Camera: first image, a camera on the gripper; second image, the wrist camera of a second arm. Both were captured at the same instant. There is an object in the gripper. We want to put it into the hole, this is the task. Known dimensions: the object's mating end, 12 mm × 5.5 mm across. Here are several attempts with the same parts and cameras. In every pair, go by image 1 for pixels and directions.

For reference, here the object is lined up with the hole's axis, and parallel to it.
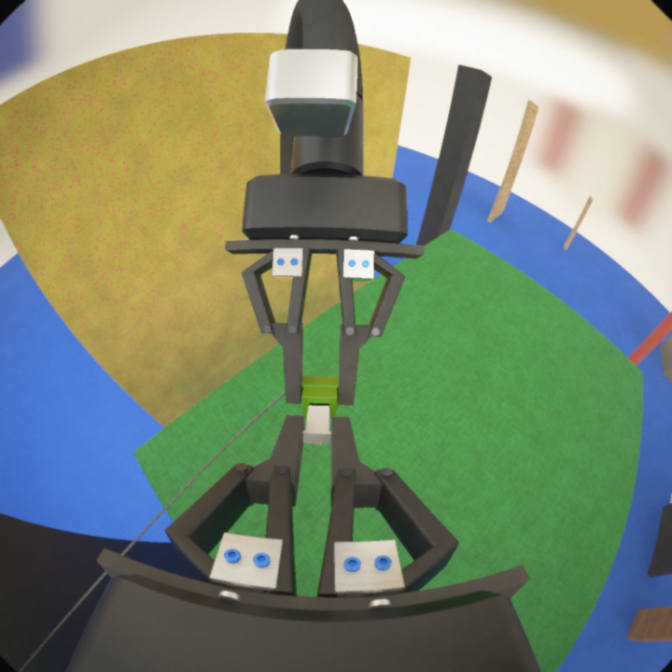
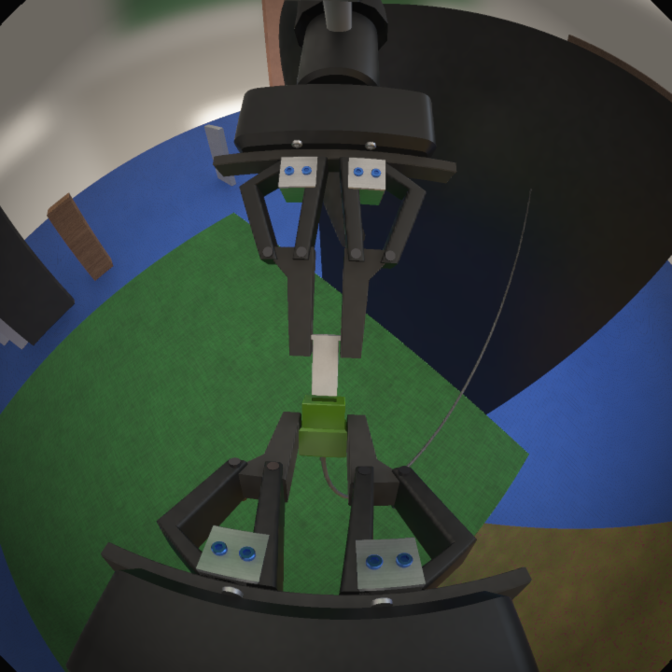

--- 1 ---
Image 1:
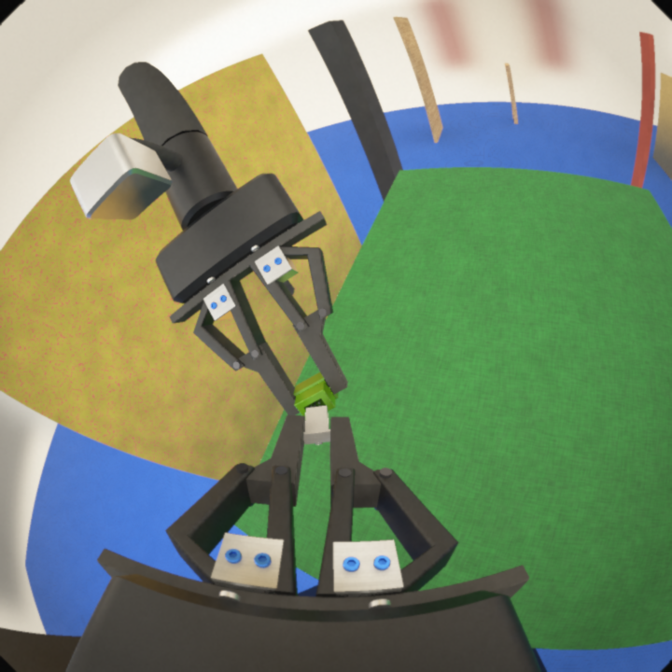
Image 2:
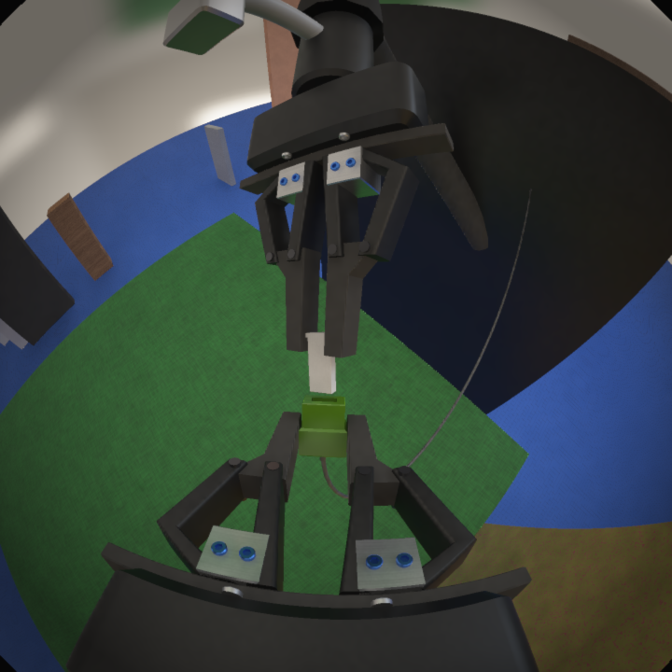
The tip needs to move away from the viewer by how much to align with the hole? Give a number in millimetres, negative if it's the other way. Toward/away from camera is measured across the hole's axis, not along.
-0.6
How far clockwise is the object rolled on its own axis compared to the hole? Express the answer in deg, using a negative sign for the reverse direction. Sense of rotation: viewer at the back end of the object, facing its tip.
24
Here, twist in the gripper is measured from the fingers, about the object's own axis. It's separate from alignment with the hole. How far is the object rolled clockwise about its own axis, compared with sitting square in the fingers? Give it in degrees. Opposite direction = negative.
-9
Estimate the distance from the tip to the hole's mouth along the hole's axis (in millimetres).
3.7

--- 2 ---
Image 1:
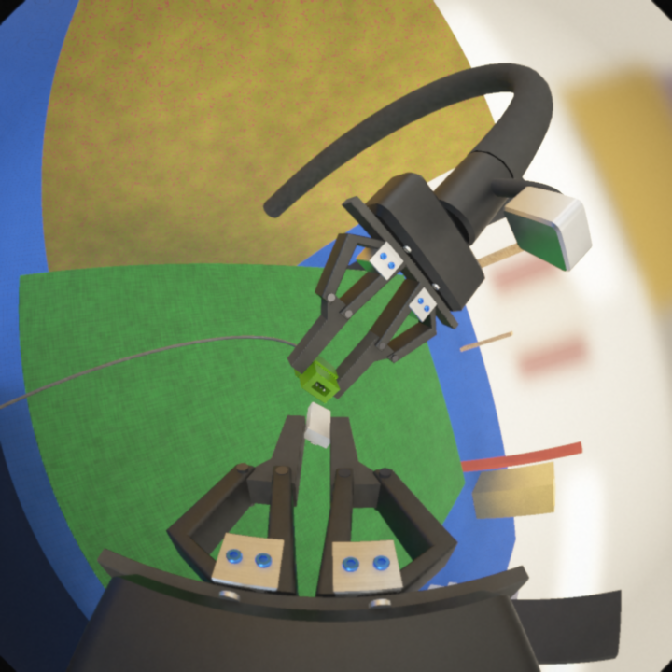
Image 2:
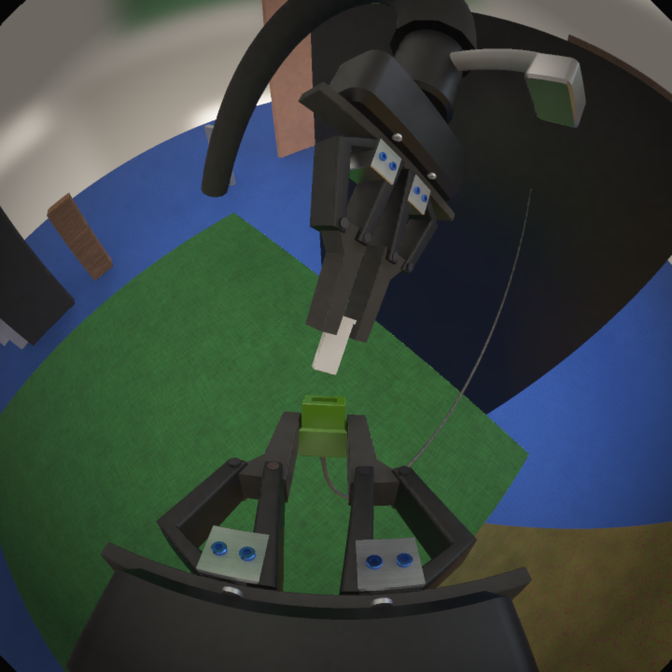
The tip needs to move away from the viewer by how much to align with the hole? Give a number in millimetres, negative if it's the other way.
-4.1
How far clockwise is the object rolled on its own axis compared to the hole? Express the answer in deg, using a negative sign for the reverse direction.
-13
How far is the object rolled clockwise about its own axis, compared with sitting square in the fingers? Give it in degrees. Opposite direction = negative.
30
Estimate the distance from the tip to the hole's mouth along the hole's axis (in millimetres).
13.1

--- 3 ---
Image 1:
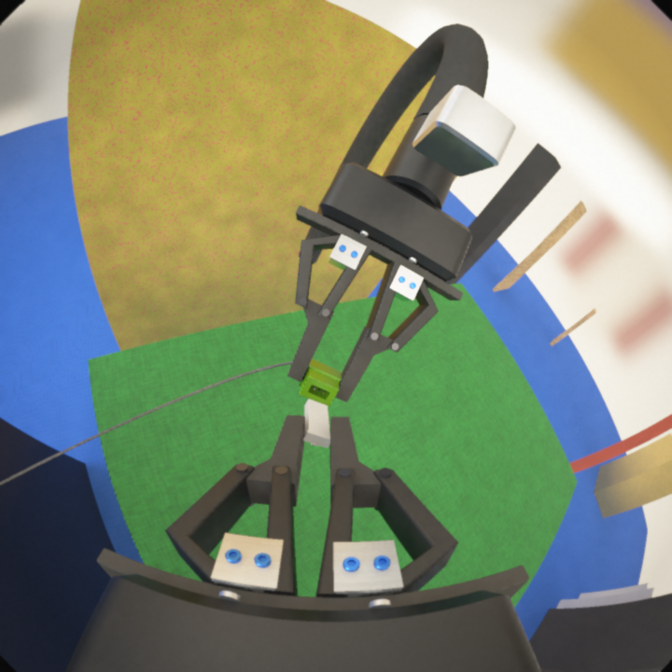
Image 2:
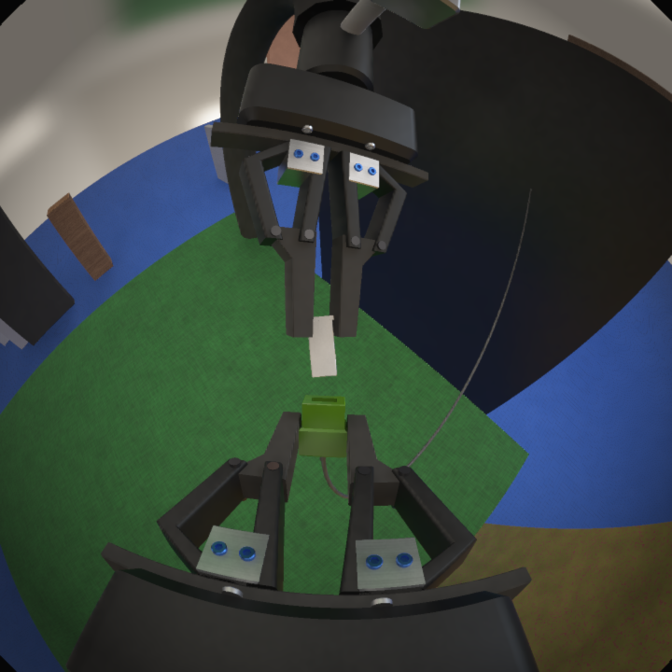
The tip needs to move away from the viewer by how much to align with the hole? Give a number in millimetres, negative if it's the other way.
-3.2
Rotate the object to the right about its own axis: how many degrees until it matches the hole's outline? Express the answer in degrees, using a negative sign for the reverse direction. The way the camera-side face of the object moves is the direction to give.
-1
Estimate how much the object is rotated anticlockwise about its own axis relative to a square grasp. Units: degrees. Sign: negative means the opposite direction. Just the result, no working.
-26
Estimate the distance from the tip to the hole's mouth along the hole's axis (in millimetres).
11.3

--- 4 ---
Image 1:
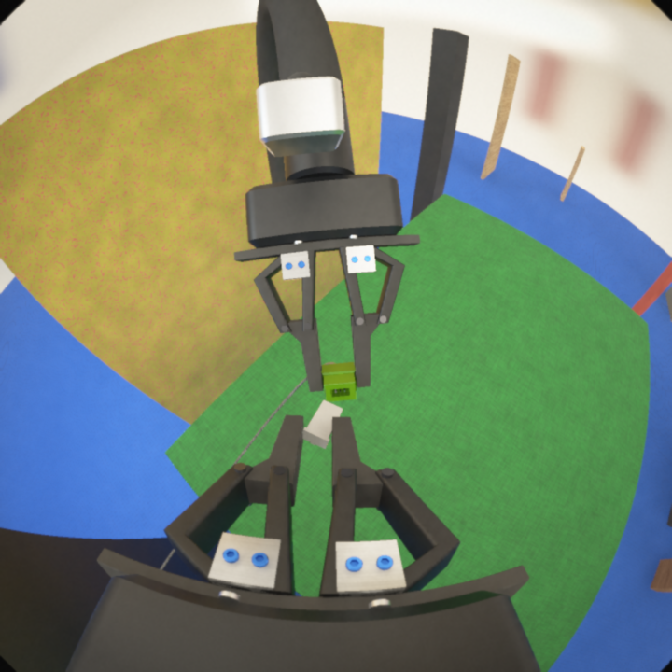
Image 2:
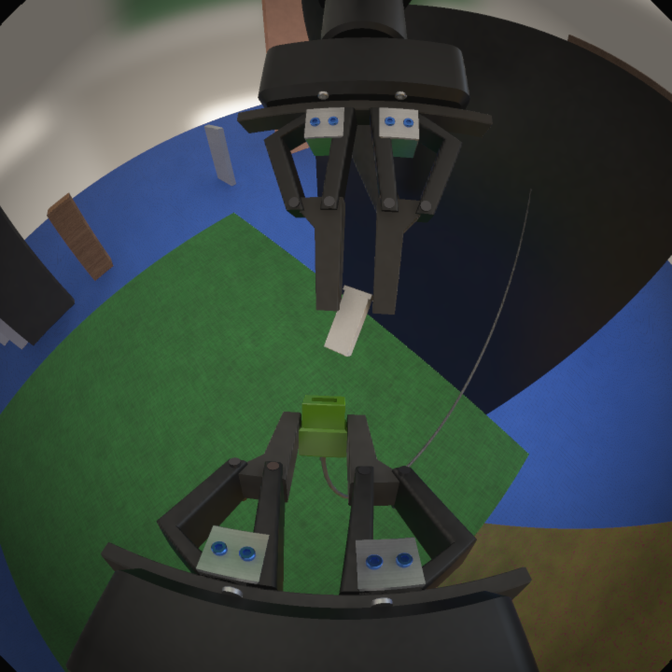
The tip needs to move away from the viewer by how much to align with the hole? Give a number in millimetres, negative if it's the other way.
5.6
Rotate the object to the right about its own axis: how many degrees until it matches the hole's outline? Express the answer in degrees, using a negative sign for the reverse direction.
-24
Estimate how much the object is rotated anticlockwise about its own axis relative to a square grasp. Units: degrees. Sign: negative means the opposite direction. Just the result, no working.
-16
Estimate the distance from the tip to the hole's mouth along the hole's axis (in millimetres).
25.0

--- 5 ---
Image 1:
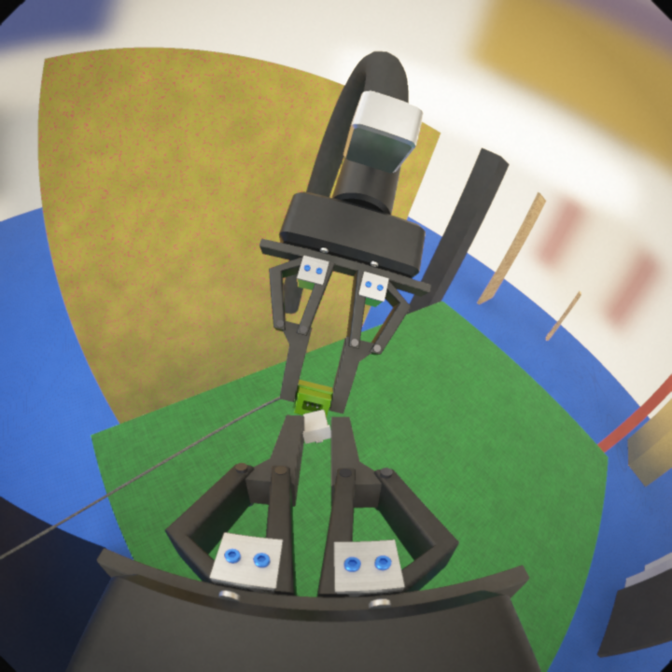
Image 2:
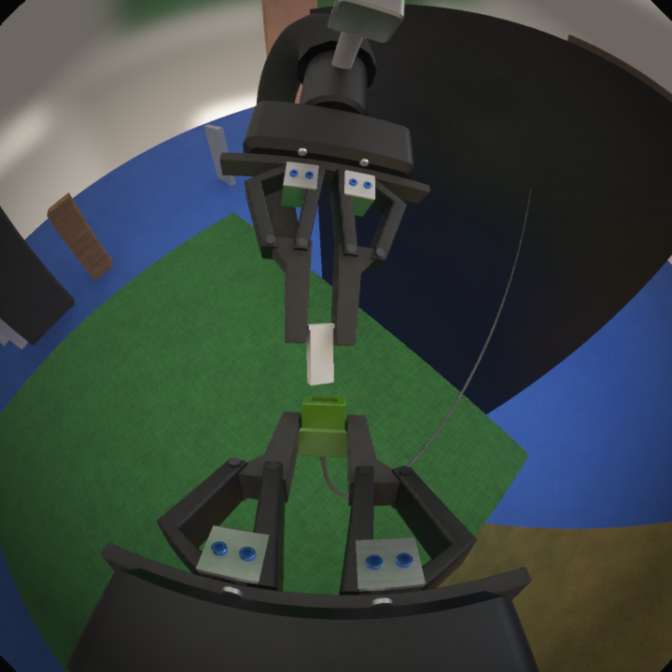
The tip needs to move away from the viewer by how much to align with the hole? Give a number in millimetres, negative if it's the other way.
-3.2
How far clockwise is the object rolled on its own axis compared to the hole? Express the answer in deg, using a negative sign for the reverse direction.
-27
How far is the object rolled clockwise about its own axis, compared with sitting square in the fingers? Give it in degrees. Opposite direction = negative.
-14
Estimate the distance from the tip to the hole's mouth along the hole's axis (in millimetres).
7.7
